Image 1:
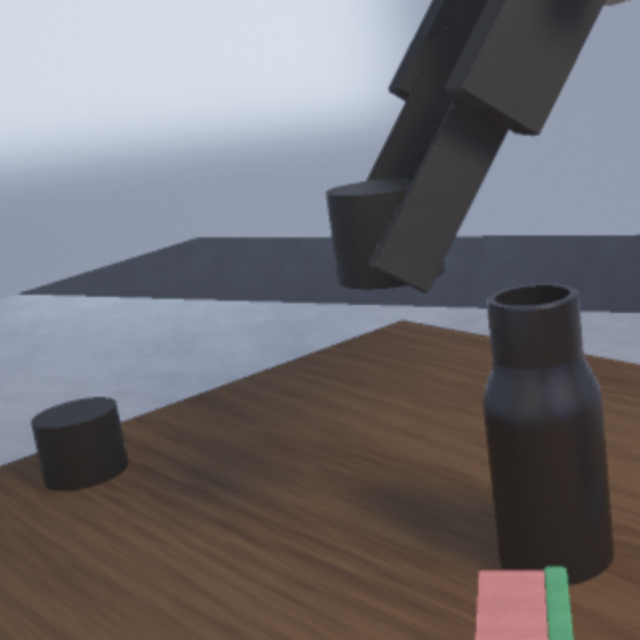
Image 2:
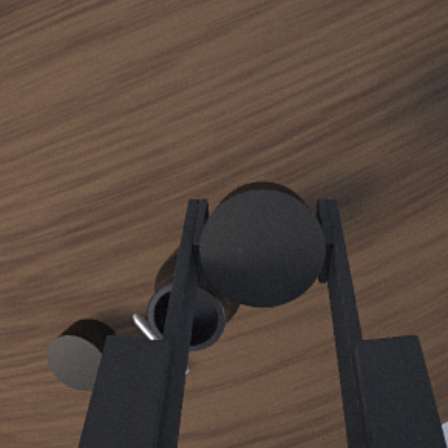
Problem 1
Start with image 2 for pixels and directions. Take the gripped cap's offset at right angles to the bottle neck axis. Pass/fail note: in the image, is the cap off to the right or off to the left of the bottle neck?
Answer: Off to the right
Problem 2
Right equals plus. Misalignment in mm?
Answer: 15.5 mm
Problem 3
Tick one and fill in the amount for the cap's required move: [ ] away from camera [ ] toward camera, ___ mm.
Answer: Away from camera, 39.6 mm
